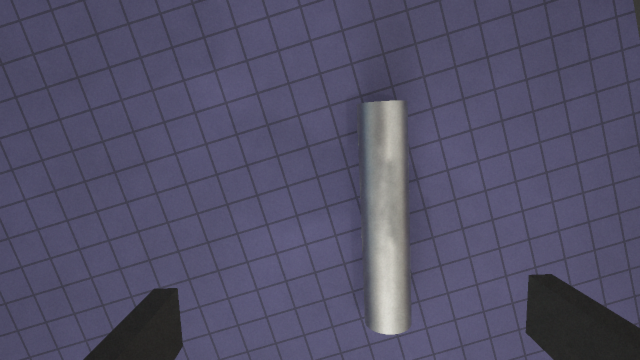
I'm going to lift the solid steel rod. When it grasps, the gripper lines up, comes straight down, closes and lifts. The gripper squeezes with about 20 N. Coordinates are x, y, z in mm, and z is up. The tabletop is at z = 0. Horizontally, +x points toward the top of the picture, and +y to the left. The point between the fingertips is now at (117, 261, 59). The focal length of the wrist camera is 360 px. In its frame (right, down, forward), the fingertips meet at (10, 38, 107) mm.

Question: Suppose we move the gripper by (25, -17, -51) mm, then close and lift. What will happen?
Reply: It's held firmly, and lifts cleanly.

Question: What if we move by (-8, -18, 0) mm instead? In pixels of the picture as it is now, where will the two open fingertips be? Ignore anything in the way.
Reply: (242, 341) and (580, 328)

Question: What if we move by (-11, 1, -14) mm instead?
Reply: (197, 325) and (496, 313)

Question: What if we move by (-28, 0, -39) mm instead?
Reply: (219, 331) and (465, 322)

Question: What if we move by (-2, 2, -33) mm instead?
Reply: (207, 275) and (469, 265)

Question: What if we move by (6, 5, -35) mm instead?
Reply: (200, 255) and (462, 246)

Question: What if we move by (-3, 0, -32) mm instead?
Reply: (212, 279) and (476, 269)
